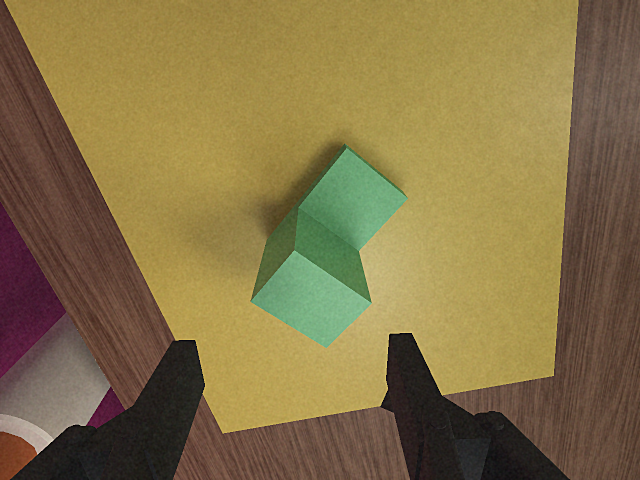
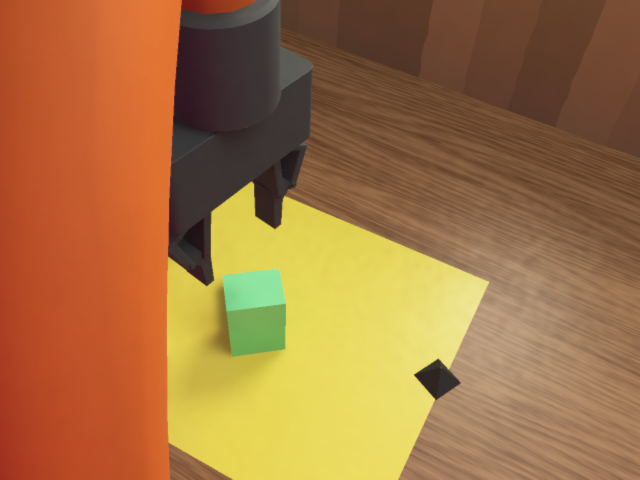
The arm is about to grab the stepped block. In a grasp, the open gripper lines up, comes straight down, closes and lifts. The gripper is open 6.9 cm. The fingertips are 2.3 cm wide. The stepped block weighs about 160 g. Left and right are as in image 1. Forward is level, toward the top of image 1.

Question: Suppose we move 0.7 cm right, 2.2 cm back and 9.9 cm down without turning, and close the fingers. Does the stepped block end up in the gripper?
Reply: Yes
